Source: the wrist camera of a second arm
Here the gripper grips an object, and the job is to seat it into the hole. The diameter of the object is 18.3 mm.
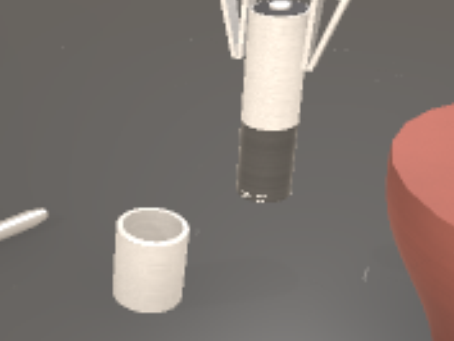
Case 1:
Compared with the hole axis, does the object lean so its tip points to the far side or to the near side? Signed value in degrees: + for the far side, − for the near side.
-1.1
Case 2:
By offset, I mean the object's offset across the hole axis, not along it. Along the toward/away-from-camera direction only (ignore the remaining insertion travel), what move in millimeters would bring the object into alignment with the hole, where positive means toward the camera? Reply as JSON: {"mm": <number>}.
{"mm": 17.4}
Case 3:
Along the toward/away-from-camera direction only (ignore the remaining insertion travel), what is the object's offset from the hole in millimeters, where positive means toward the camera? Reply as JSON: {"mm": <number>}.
{"mm": -17.4}
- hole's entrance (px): [152, 225]
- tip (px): [263, 191]
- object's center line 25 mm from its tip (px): [269, 125]
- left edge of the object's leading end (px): [236, 189]
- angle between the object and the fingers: 3.6 degrees
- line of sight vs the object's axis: 62.0 degrees
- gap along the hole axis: 0.0087 m
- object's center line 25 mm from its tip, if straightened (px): [273, 126]
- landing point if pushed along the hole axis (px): [259, 212]
